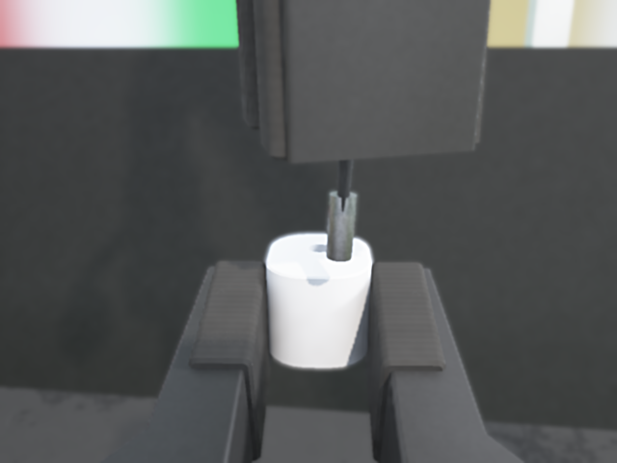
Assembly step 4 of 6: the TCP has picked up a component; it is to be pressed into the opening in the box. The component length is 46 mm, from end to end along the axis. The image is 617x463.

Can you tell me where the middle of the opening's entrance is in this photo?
[319, 248]
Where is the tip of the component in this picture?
[338, 257]
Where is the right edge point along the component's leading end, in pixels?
[352, 258]
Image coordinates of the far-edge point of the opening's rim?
[319, 243]
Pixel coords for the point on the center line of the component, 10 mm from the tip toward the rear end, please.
[343, 184]
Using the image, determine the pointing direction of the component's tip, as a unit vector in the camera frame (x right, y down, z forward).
[-0.05, 0.95, 0.32]
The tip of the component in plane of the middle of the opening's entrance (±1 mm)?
no
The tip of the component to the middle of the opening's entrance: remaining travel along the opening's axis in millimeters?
6.5 mm
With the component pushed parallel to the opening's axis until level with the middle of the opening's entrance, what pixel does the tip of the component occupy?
[338, 301]
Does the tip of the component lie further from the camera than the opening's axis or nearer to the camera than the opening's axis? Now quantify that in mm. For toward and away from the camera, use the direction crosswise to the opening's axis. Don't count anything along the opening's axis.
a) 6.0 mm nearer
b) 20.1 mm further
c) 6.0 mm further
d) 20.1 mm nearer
d
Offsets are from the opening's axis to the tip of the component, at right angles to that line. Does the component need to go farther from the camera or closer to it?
Farther from the camera, by 20.1 mm.
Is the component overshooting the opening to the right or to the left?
right
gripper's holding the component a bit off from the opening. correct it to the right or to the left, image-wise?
to the left
